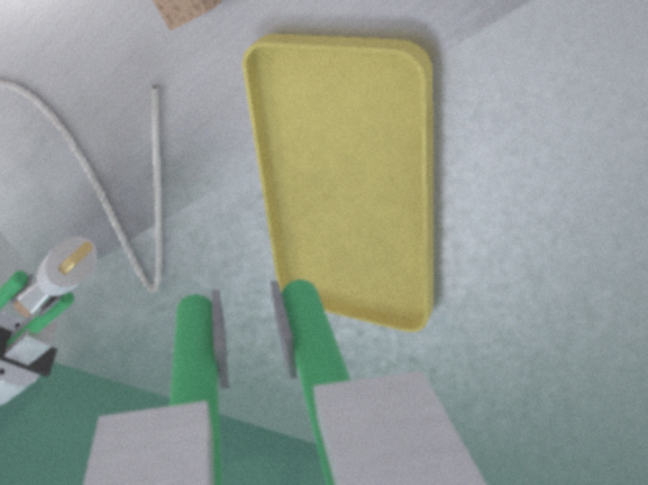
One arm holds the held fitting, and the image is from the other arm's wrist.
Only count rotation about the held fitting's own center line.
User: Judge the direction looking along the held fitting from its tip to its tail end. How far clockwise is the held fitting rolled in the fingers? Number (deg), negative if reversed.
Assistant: 24.7
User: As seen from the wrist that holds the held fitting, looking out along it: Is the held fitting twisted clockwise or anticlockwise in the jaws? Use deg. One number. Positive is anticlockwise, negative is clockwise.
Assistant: 24.7
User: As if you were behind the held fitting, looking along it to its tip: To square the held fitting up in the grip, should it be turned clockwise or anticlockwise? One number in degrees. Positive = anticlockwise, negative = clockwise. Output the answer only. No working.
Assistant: -24.7
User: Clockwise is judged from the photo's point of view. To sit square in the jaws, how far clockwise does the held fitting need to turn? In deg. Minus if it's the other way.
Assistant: -24.7
